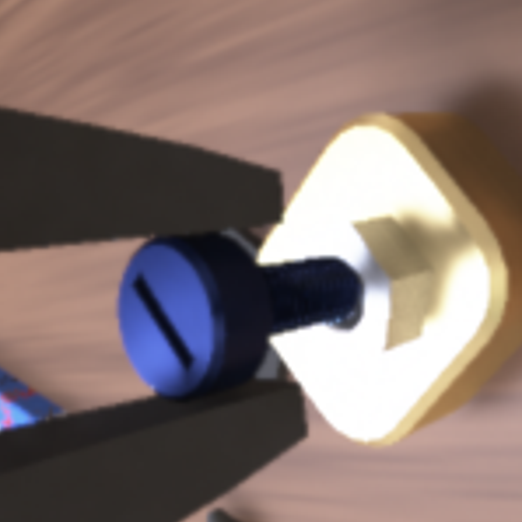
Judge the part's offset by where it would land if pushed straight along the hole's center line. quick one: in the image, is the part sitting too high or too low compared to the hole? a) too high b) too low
a

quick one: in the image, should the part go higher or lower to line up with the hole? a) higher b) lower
b

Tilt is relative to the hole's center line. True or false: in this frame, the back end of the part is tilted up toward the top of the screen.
True

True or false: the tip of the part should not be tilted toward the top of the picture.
False

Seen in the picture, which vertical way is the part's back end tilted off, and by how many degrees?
Up, 3°

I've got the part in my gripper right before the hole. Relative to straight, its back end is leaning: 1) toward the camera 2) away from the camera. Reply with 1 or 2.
1

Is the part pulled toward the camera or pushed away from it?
pulled

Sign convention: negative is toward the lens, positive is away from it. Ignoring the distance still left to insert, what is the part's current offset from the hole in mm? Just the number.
-4
